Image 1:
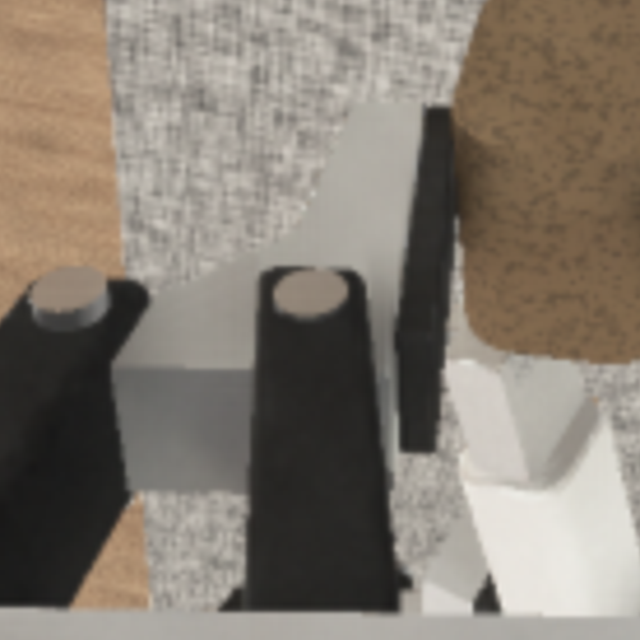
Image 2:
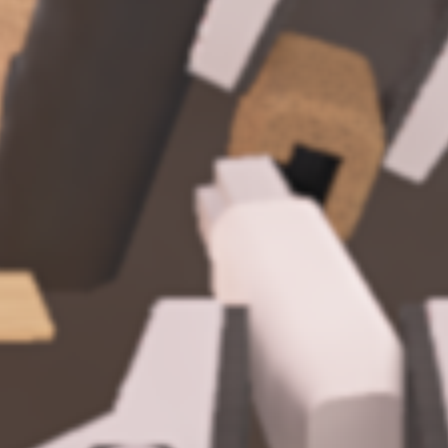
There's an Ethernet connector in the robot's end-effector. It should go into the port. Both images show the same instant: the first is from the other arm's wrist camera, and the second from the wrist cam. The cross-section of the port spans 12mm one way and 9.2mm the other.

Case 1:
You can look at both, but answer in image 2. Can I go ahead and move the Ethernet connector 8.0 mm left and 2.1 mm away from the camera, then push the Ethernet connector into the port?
Not yet. That move goes the wrong way. Swing the Ethernet connector's back end 13.2° left and 2.5° away from the camera, pivoting on its tip. Roll it 18.2° clockwise, as seen from its back end. Move the Ethernet connector 8.0 mm right and 2.1 mm away from the camera. Then push it straight in.
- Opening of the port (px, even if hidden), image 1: [584, 269]
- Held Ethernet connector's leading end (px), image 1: [498, 320]
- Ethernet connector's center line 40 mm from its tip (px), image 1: [578, 602]
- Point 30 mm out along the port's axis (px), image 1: [583, 470]
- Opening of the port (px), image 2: [305, 188]
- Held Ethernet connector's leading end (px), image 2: [242, 201]
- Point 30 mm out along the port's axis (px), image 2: [307, 309]
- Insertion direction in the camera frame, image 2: [0.00, -0.45, 0.89]
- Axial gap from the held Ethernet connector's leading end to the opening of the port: 8.6 mm
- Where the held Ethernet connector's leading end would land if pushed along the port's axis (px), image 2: [244, 171]
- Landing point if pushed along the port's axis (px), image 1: [495, 257]
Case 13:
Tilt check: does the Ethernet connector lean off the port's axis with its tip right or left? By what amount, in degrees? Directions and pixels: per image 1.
Left, 10.7°
